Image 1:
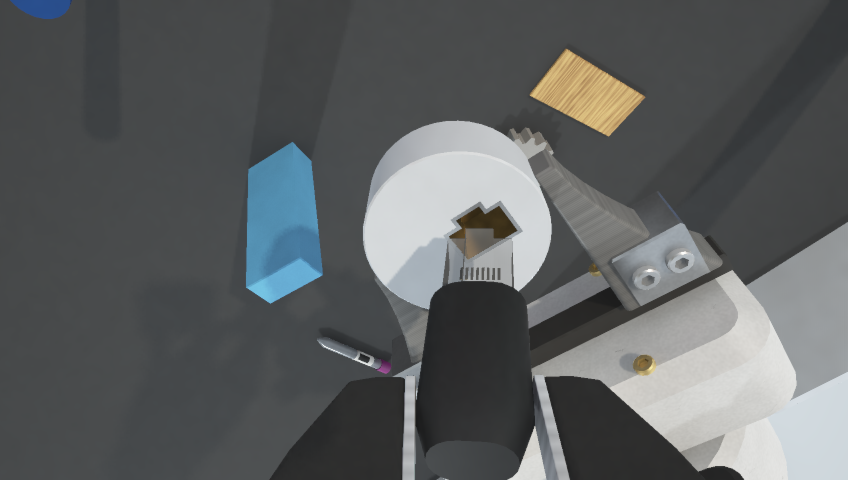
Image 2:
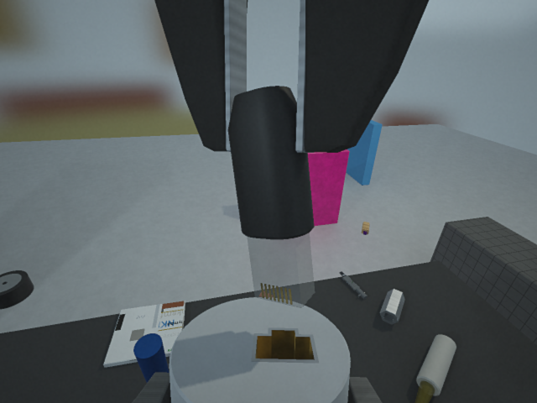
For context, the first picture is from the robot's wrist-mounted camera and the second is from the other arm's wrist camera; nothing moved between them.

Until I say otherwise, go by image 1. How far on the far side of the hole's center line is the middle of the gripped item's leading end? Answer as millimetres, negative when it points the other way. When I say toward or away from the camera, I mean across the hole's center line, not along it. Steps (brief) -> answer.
Image 1: tip at [480, 252], hole at [483, 233]
Image 2: tip at [284, 295], hole at [284, 347]
Let g be the gap along the axis, d the offset away from image 1's camera, and s the offset to the right in image 1
s ≈ -1.2 mm
In image 1 it looks 3.3 mm out along the axis: 0.53 g + 0.85 d + 0.01 s = 3.3
In image 2 it looks 10.1 mm out along the axis: 0.79 g - 0.57 d - 0.23 s = 10.1
Solving: g = 10.5 mm, d = -2.7 mm
Answer: -2.7
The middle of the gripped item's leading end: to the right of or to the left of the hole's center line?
left
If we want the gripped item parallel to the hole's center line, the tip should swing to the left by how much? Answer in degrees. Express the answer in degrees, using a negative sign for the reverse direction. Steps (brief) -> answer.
Tip at [480, 252]
30 mm back along its center line: [475, 379]
If it were straight, that would be at [499, 370]
The difference has a component of 25.5 px to the left
At about 7.16 px/mm, that's 25.5 / 7.16 = 3.6 mm
Its back end leans asin(3.6 / 30) = 7° that way, so its tip points to the right
Answer: 7
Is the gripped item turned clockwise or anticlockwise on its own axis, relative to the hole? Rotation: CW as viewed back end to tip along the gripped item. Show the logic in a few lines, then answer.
Across its tip, its midline runs from [448, 252] to [511, 252]
Matched to the hole, that would run from [454, 265] to [507, 238]
So it's rolled about 32° clockwise
Answer: clockwise
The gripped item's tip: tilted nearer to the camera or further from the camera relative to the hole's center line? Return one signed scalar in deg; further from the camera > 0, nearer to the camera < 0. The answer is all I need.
-3
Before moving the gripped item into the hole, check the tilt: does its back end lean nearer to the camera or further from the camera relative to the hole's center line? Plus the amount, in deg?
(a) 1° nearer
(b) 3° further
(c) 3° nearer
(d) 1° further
b
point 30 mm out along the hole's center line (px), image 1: [500, 332]
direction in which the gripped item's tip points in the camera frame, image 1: [0.11, -0.58, 0.81]
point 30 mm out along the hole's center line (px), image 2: [287, 212]
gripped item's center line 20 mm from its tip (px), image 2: [274, 207]
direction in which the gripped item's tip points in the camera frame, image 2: [0.11, 0.98, 0.16]
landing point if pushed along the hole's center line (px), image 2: [283, 338]
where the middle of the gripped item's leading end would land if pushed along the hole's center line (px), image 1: [475, 223]
